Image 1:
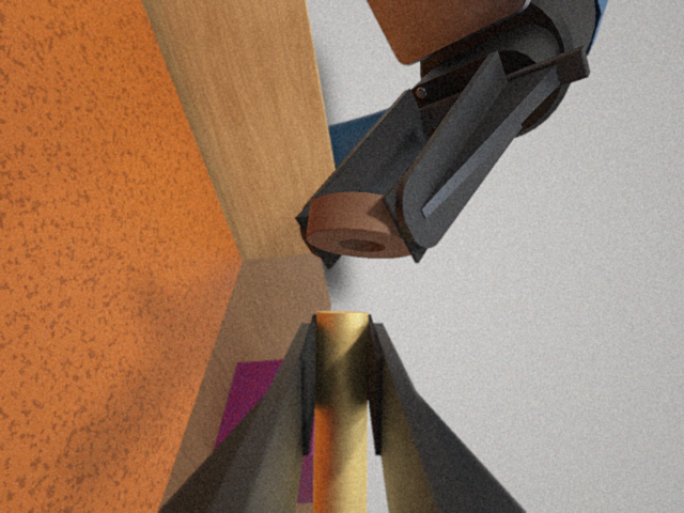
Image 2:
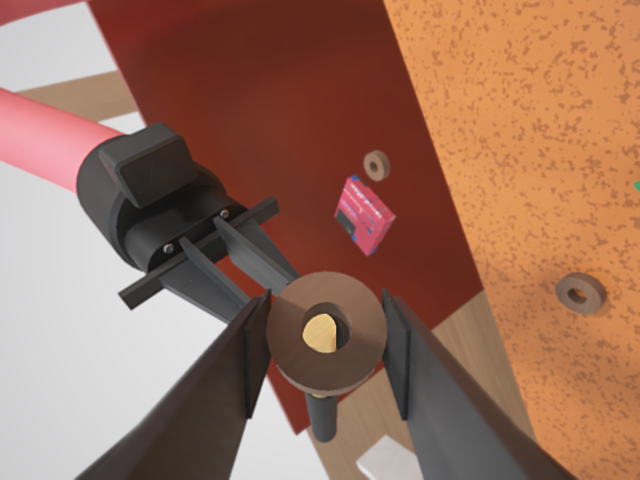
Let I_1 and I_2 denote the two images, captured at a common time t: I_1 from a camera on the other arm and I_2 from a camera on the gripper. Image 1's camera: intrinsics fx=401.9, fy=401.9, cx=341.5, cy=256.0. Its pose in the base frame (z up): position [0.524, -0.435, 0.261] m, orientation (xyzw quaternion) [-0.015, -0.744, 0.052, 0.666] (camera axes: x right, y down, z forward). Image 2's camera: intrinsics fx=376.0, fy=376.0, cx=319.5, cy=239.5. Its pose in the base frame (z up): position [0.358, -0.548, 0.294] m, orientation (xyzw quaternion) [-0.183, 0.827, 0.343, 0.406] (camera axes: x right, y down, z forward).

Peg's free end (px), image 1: (342, 312)
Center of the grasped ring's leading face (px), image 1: (361, 246)
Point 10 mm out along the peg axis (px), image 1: (343, 275)
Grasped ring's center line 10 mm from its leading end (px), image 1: (364, 214)
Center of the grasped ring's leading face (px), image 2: (326, 336)
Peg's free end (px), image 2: (316, 329)
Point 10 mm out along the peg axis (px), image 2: (316, 316)
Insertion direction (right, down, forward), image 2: [0.03, 0.62, 0.78]
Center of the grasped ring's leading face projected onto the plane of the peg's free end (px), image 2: (327, 360)
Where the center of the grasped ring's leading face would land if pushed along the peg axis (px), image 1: (360, 310)
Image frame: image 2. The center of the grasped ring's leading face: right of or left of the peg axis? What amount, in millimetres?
3.1 mm right
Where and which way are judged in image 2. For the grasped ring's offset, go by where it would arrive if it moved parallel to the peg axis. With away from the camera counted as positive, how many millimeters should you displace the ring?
11.9 mm
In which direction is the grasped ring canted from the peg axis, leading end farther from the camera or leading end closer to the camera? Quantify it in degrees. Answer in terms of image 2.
9 degrees farther
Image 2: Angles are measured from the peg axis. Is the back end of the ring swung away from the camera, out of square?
No
